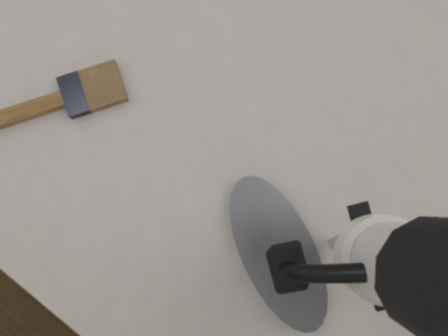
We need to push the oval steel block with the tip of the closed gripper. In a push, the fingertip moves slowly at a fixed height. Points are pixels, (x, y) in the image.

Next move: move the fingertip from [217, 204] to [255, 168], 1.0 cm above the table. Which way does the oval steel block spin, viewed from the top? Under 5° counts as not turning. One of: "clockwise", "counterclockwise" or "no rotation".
clockwise
